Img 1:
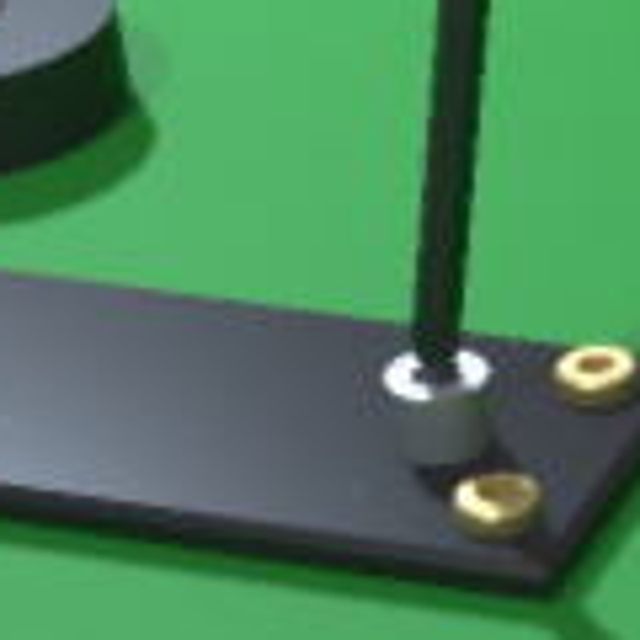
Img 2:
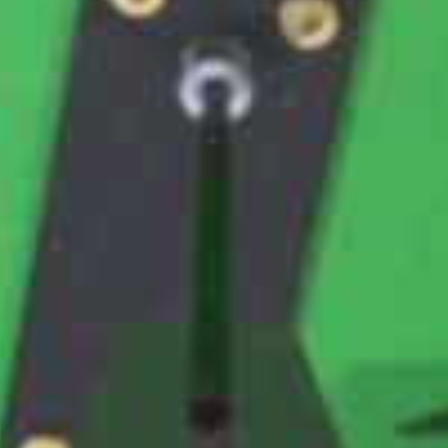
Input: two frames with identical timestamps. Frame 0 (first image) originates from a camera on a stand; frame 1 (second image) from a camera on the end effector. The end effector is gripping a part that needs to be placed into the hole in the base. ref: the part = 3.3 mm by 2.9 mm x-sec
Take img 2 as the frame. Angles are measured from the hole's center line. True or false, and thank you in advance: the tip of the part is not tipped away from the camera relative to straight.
False
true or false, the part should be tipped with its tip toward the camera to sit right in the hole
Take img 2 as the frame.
true
